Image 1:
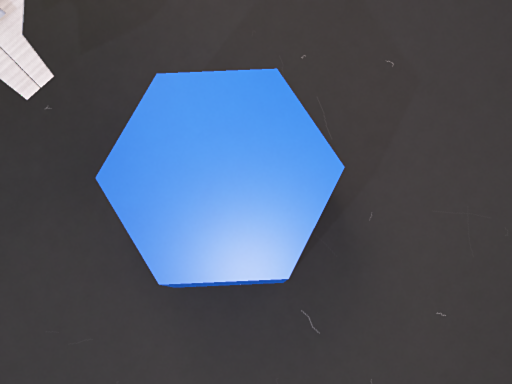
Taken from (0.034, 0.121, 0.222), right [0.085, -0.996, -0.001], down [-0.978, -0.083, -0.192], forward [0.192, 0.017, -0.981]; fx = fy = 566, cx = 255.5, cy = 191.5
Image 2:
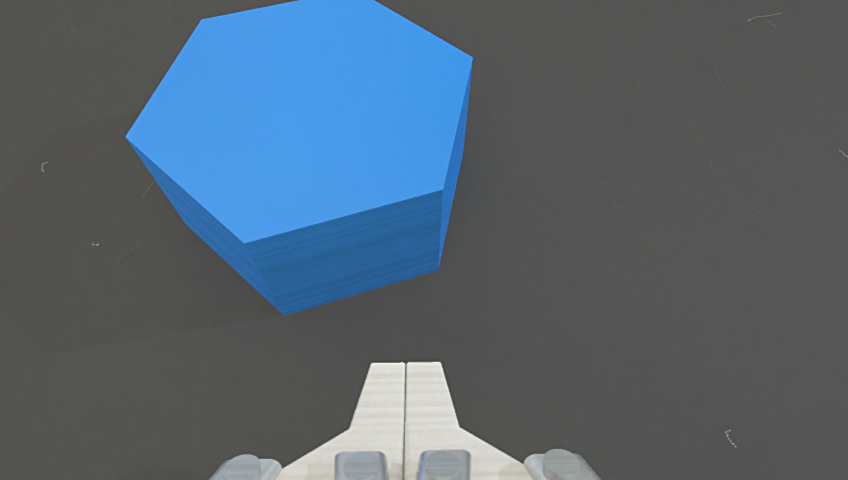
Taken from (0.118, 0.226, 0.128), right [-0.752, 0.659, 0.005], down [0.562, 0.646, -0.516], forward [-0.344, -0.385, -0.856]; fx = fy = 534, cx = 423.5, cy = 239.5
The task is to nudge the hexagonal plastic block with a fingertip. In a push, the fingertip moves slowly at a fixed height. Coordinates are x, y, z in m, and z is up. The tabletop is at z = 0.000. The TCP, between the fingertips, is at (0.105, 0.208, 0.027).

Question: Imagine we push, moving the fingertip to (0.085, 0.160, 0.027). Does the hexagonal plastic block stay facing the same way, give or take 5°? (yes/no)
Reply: yes
